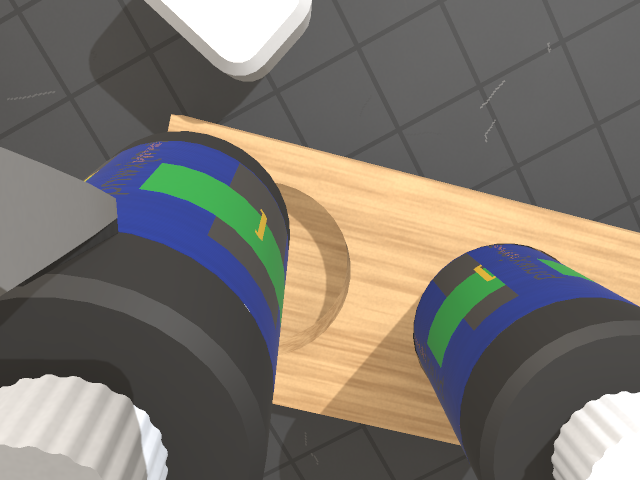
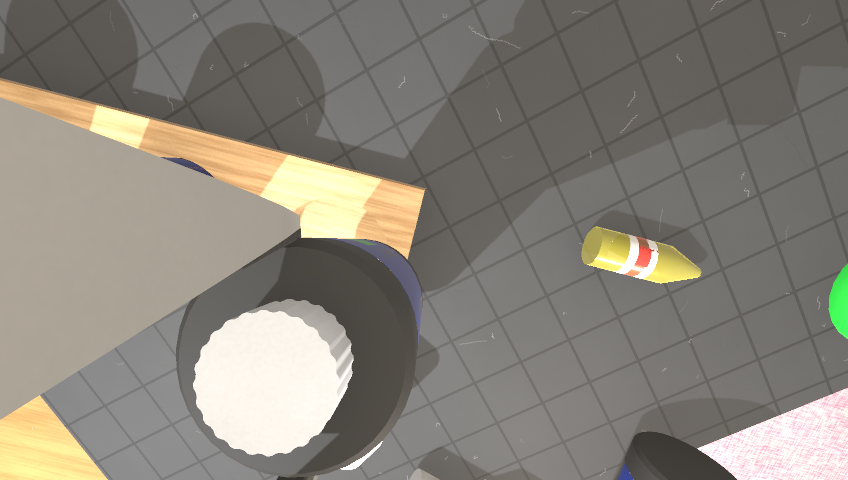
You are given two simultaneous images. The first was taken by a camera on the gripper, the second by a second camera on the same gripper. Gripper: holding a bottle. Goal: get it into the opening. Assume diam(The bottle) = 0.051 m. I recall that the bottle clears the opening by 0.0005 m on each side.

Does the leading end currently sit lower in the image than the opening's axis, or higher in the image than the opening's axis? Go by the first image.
Higher
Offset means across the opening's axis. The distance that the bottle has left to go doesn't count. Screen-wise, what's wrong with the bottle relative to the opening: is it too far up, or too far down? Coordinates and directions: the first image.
It's too far up on the screen.
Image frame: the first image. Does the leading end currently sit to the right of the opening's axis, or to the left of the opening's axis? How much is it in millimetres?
Left, 16 mm
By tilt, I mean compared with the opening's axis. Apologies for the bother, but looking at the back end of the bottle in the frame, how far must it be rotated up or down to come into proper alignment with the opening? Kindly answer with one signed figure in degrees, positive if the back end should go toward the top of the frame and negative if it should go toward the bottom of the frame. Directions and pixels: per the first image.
+11°
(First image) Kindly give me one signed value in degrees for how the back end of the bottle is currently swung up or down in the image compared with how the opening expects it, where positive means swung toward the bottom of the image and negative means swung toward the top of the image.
+11°
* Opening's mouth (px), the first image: [260, 271]
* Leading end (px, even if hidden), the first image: [191, 227]
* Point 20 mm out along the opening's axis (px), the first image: [254, 291]
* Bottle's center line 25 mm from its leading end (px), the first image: [168, 270]
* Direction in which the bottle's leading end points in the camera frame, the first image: [-0.01, -0.39, 0.92]
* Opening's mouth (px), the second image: [332, 255]
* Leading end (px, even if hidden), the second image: [362, 299]
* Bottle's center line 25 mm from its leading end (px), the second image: [350, 310]
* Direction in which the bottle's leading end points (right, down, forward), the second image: [0.01, 0.00, 1.00]
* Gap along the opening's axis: 15 mm
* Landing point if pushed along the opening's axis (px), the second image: [369, 287]
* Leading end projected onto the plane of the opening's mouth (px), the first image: [200, 218]
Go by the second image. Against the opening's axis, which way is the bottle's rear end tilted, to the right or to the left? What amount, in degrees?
Right, 1°
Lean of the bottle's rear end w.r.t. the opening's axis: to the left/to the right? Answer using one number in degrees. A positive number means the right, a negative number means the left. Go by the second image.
1
